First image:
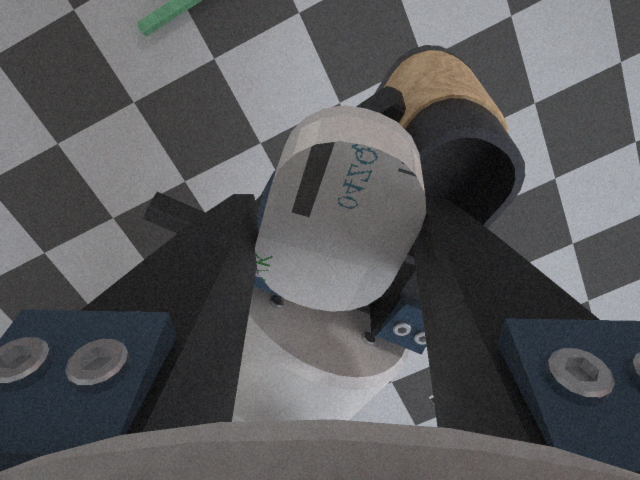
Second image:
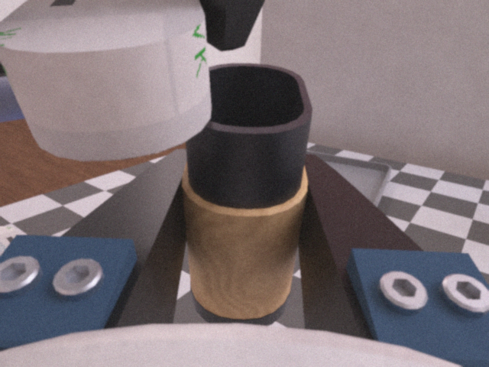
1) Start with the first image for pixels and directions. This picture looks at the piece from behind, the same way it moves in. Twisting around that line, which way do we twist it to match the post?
Clockwise.
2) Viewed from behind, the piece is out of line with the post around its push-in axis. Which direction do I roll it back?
Clockwise
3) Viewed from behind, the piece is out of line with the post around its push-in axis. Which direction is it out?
Counterclockwise
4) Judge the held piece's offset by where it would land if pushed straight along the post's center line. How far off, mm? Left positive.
23.8 mm
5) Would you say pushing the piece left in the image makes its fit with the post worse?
Yes
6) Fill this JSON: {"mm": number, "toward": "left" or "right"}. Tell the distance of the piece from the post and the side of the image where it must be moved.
{"mm": 23.8, "toward": "right"}
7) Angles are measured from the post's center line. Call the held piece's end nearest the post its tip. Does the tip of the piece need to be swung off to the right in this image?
No.
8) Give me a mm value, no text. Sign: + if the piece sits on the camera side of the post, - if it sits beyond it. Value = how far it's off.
8.5
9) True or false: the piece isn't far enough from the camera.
True
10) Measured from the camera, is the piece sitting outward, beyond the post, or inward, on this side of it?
Inward
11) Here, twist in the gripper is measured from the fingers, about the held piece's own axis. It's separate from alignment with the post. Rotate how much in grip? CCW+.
+17°
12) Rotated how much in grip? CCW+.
-17°
